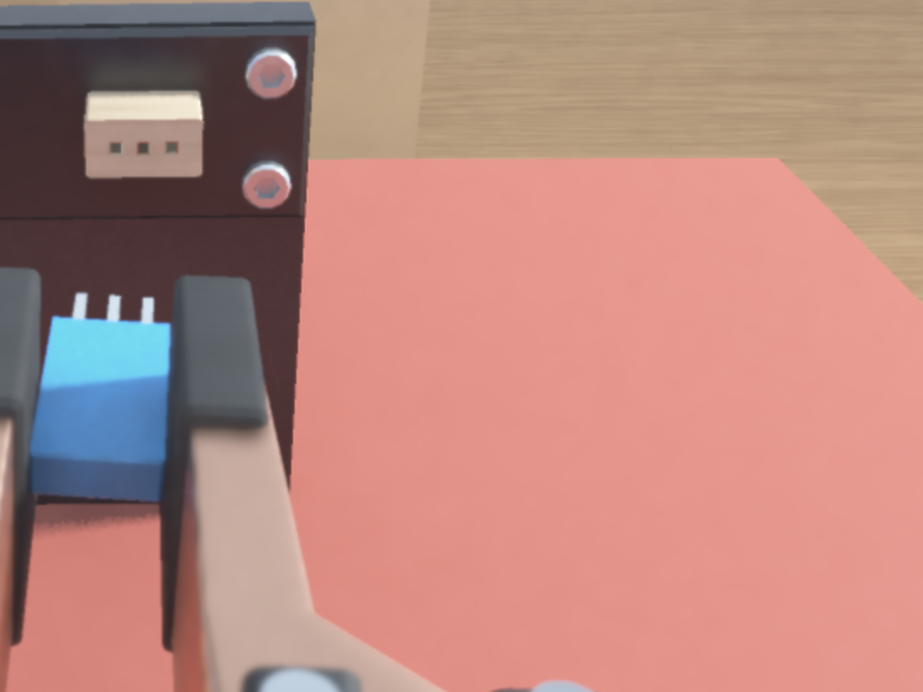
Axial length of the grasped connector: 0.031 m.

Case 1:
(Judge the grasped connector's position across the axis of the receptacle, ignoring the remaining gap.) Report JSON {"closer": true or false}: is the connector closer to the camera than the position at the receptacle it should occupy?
{"closer": false}

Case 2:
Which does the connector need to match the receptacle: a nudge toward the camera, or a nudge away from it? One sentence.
It needs a nudge toward the camera.

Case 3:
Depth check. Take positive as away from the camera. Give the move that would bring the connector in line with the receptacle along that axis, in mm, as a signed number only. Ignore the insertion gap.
-2.9

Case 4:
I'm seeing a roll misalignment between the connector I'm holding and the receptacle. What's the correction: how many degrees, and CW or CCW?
3° CCW

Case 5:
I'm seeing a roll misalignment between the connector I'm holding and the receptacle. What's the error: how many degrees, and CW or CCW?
3° CW

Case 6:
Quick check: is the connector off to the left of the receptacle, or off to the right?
It's off to the left.

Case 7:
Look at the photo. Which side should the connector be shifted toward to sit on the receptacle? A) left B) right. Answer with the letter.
B

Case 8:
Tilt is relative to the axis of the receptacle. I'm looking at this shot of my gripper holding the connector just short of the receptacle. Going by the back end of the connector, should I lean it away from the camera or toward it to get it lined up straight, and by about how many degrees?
Toward the camera, 2°

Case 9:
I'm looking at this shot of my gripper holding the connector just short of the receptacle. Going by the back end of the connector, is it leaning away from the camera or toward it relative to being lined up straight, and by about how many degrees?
Away from the camera, 2°

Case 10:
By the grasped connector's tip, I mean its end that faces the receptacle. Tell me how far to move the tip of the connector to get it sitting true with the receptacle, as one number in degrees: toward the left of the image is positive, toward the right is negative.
2°

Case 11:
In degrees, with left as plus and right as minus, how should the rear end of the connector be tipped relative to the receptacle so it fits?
-2°

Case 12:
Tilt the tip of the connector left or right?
Left
